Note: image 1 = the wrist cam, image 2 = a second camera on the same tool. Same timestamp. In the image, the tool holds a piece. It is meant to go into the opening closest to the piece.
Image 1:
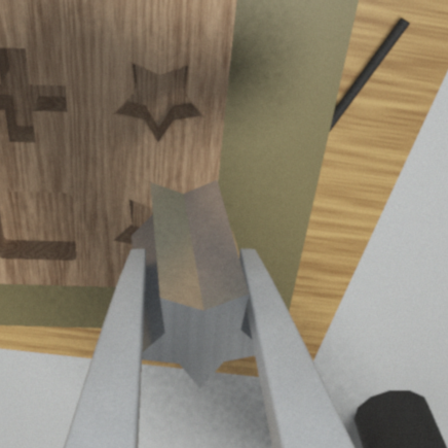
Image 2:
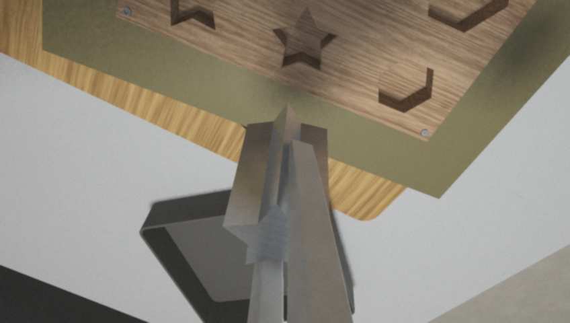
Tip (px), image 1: (182, 219)
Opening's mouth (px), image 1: (159, 101)
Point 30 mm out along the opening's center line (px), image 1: (158, 135)
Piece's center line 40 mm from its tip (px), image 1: (198, 313)
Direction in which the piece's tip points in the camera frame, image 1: [-0.05, -0.58, 0.82]
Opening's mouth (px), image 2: (303, 43)
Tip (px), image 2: (286, 136)
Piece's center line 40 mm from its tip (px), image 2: (278, 217)
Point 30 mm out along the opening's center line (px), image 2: (300, 65)
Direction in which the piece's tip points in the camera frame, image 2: [0.07, -0.65, 0.75]
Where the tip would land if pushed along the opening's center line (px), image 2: (297, 55)
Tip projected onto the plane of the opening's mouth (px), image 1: (178, 102)
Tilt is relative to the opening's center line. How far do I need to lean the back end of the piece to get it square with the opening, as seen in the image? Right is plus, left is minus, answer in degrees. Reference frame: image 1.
-3.7°
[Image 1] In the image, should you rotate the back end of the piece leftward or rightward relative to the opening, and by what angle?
Leftward, 3.7°
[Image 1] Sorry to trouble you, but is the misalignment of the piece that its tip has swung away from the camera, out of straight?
Yes
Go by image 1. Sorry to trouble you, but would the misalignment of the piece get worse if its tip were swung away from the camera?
Yes
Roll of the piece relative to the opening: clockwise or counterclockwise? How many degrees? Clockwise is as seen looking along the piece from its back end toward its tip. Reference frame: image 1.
Counterclockwise, 2.0°
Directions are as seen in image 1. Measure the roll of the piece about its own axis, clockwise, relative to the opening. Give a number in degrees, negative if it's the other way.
-2.0
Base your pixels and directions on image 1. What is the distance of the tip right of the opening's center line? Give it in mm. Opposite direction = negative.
7.4
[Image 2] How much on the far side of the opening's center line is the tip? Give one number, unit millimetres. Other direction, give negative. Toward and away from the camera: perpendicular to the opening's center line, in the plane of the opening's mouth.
7.1
